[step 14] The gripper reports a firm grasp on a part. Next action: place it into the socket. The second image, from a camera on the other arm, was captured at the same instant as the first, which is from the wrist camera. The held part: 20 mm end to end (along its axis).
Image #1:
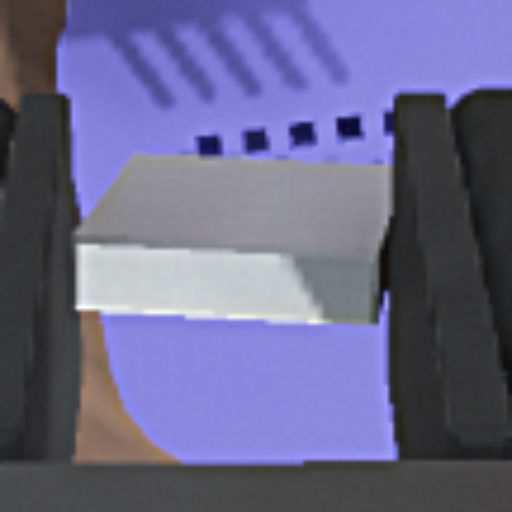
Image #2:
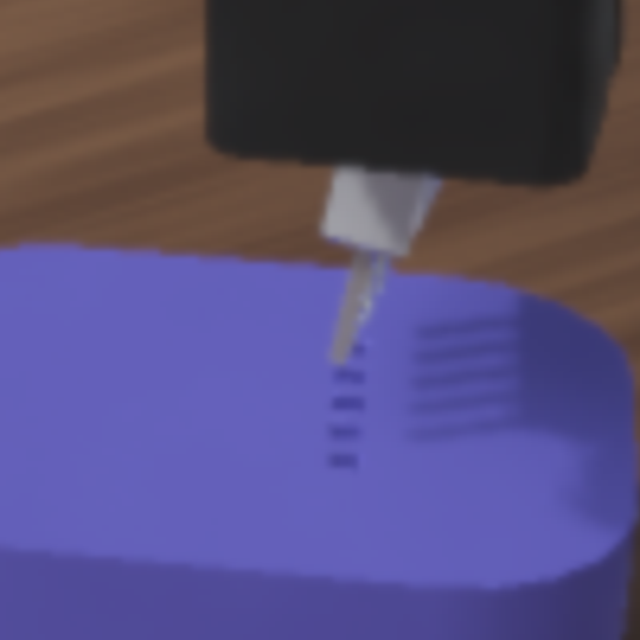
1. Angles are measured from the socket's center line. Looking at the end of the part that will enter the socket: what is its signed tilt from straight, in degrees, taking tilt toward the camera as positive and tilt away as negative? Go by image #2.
8°

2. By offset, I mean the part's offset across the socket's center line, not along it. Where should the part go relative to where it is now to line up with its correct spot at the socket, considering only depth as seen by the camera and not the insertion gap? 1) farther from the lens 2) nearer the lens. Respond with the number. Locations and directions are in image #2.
2

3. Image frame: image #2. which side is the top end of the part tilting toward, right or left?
right

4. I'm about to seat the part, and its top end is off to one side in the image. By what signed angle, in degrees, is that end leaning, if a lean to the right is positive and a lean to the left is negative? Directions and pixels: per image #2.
9°

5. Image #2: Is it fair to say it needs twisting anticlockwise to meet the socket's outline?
Yes

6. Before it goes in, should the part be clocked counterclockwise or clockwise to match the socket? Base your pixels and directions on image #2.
counterclockwise
